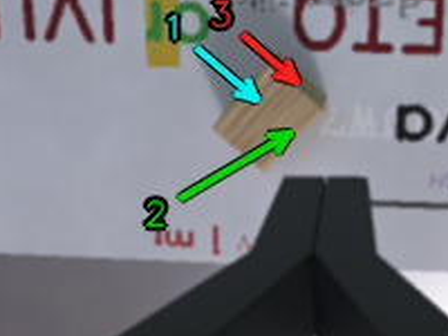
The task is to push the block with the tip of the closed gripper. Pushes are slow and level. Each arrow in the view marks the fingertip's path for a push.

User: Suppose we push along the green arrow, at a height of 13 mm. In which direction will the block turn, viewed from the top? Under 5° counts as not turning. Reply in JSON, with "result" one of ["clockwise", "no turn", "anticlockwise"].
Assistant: {"result": "anticlockwise"}
